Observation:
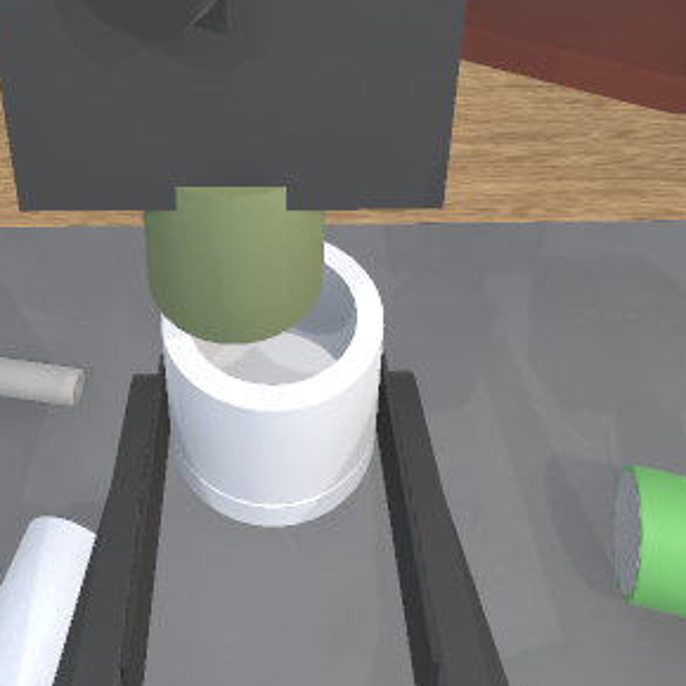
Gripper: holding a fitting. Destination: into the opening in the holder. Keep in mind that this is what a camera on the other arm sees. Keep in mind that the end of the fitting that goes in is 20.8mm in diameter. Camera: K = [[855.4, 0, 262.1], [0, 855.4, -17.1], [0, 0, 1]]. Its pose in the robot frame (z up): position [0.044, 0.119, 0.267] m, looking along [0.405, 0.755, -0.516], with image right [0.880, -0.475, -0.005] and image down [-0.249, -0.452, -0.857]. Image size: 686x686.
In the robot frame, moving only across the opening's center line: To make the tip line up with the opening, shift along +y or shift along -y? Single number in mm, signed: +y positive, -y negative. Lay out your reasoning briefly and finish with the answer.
Move right ≈ 4.5 mm, along [0.89, -0.46, 0.00]
Move farther from the camera ≈ 7.4 mm, along [0.45, 0.89, -0.06]
y: 4.5 × -0.46 + 7.4 × 0.89 = 4.5 mm
Answer: +4.5
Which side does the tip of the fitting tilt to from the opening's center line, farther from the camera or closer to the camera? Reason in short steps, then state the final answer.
If it were straight, the fitting would be seen about 43° from end-on
It's seen about 45° from end-on
Its tail end leans 45 - 43 = 2° farther from the camera, so its tip points closer to the camera
Answer: closer
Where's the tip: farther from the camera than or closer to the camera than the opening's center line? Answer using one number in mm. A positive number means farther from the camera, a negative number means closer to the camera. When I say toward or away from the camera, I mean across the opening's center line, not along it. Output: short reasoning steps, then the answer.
Tip at [236, 277], opening at [272, 310]
Gap along the axis ≈ 14.2 mm
Pushed straight in, it lands at [238, 358]
Its miss has a component of 46.8 px closer to the camera
Scale that way ≈ 6.3 px/mm
Offset = 46.8 / 6.3 = 7.4 mm
Answer: -7.4
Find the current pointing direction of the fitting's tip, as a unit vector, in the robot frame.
[-0.05, -0.08, -1.00]
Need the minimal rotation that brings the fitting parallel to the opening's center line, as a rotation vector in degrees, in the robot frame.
[2, -1, 0]
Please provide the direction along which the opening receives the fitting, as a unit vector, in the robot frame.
[-0.02, -0.05, -1.00]
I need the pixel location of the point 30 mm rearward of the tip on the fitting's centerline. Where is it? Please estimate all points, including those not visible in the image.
[231, 61]
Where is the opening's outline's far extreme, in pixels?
[269, 248]
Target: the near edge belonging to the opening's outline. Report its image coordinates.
[275, 385]
